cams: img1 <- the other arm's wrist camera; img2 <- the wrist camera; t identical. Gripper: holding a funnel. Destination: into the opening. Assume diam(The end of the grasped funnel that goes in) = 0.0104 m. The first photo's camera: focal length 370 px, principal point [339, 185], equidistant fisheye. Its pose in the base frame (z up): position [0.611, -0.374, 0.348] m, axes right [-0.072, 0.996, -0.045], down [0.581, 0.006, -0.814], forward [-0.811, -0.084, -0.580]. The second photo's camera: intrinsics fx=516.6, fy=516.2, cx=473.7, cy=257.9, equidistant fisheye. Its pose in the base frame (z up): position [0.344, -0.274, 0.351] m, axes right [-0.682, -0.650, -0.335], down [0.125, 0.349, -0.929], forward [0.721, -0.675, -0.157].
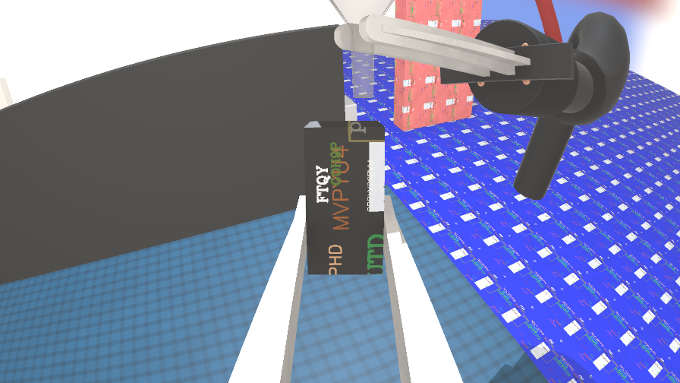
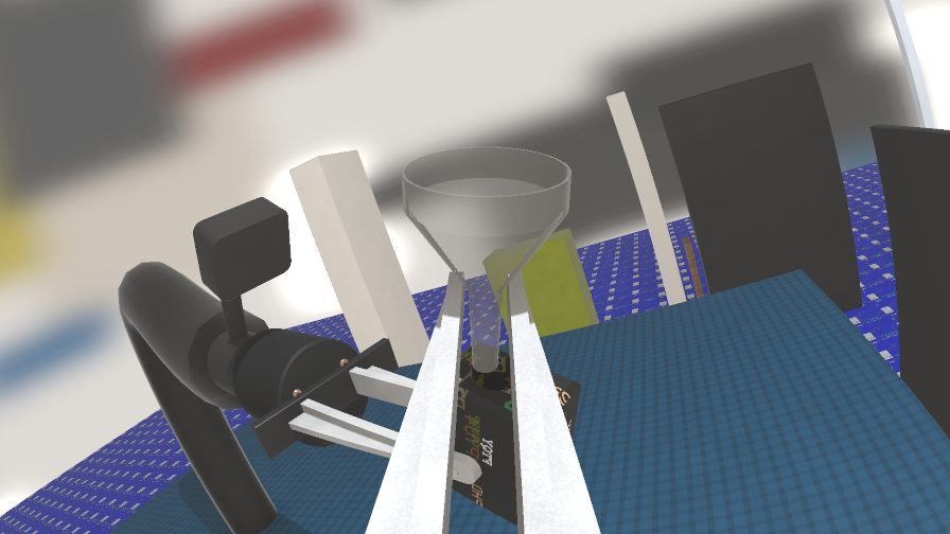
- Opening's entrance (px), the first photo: [341, 121]
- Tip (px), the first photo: [363, 97]
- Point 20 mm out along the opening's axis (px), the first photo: [341, 73]
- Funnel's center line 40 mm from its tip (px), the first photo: [362, 5]
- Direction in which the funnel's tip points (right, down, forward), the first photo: [0.01, 0.99, 0.17]
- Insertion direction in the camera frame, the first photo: [0.01, 0.99, 0.17]
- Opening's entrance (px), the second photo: [497, 372]
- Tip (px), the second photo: [485, 364]
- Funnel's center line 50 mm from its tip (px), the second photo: [486, 225]
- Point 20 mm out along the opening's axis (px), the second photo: [498, 326]
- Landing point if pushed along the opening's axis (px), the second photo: [484, 387]
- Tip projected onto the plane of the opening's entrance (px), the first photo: [363, 121]

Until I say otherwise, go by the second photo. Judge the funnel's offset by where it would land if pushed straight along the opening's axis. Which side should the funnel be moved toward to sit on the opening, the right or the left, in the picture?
right

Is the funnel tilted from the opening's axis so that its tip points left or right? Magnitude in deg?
0°

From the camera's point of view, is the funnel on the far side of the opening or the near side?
The near side

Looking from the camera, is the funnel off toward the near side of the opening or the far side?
Near side
